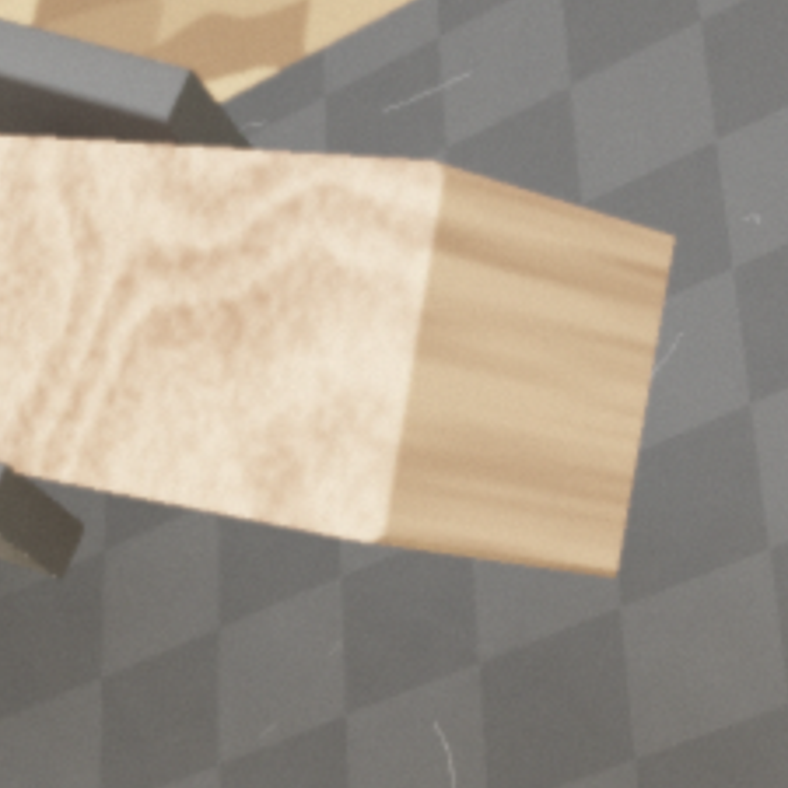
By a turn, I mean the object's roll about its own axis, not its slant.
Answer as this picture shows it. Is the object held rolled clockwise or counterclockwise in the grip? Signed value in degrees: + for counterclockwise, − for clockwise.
19

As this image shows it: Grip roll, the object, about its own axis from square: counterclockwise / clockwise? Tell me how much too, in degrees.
19° counterclockwise

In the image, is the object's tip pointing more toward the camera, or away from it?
toward
